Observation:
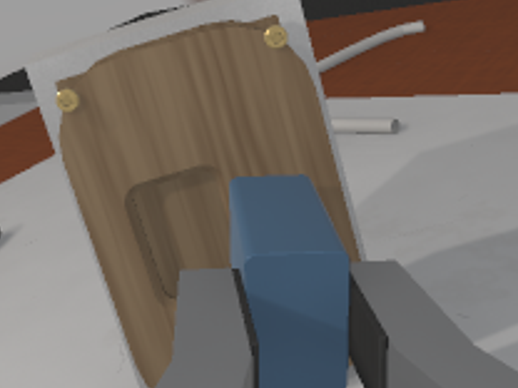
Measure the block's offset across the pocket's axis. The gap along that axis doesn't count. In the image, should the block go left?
Yes
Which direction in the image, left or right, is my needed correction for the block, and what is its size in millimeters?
Left, 17.5 mm
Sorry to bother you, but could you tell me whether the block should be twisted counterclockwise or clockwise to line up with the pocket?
Counterclockwise
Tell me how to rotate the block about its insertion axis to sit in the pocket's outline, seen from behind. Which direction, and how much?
Counterclockwise, 14.5 degrees
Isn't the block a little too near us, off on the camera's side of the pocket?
Yes
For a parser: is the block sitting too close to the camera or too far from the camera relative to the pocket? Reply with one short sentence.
It is too close to the camera.
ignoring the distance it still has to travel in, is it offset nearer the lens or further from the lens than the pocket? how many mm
nearer the lens, 1.1 mm
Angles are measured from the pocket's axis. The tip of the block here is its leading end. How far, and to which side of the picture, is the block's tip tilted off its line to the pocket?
2.1° to the right
